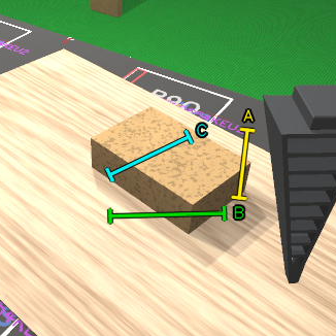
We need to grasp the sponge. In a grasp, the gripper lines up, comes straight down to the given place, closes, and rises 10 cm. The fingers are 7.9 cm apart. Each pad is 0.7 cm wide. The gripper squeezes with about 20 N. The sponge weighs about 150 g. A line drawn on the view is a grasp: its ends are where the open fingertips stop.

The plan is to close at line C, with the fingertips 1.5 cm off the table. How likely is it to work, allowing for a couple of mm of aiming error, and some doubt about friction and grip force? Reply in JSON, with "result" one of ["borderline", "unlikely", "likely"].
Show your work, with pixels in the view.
Open fingertips: (109, 174) and (188, 136)
Way in: clear.
The fingers overlap it by 1.3 cm from their tips.
Width at the pads: 6.5 cm
Once gripped, the pads press on it about 5° from head-on.
Weight: about 150 g
Center of mass: (167, 164), 1.6 cm horizontally from the middle of where it's gripped
The pads can hold that.
Answer: {"result": "likely"}
